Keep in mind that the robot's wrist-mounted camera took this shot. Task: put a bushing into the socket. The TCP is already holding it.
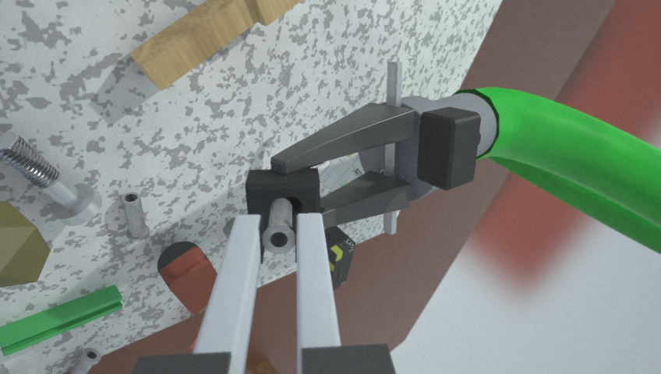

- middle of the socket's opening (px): [291, 207]
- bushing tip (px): [281, 207]
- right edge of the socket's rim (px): [301, 207]
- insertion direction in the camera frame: [-0.08, -0.37, 0.92]
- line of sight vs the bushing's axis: 25°
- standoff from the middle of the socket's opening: 5.6 mm
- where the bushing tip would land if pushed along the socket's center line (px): [281, 203]

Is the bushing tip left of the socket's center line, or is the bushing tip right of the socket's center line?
left

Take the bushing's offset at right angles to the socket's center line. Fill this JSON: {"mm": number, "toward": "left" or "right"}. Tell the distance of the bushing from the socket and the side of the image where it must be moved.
{"mm": 4.9, "toward": "right"}

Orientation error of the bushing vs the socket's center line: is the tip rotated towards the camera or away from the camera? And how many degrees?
0°
